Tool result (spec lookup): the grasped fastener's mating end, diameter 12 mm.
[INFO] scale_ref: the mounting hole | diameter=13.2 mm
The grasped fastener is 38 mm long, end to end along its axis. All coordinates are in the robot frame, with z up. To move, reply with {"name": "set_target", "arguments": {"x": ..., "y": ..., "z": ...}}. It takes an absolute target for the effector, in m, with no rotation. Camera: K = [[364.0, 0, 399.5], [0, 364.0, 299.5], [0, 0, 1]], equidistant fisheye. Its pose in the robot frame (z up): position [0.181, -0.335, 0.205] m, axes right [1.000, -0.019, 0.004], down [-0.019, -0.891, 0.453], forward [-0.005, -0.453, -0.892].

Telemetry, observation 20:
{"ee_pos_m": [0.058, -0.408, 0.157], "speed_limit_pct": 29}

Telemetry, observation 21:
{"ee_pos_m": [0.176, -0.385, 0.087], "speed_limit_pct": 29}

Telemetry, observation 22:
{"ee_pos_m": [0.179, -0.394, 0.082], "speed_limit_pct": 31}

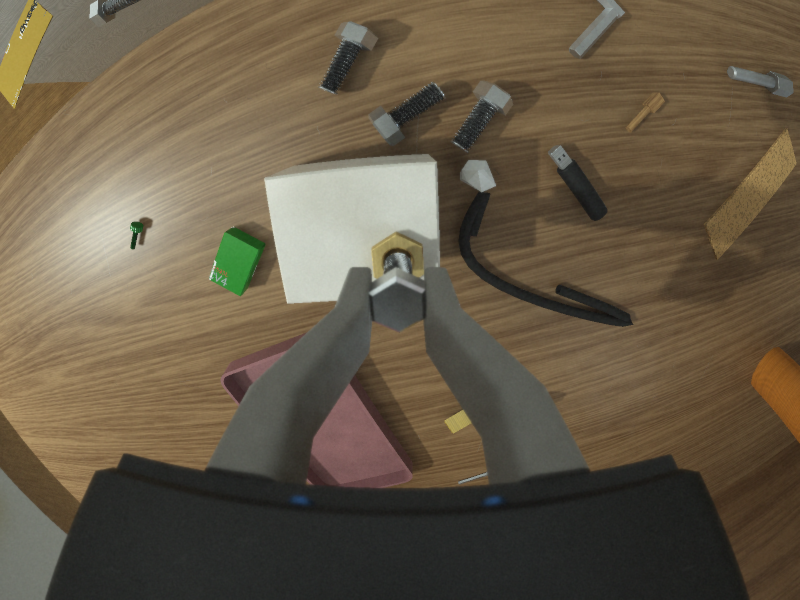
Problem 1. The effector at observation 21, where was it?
[0.176, -0.385, 0.087]

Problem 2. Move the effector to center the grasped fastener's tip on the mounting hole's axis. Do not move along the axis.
{"name": "set_target", "arguments": {"x": 0.179, "y": -0.395, "z": 0.082}}
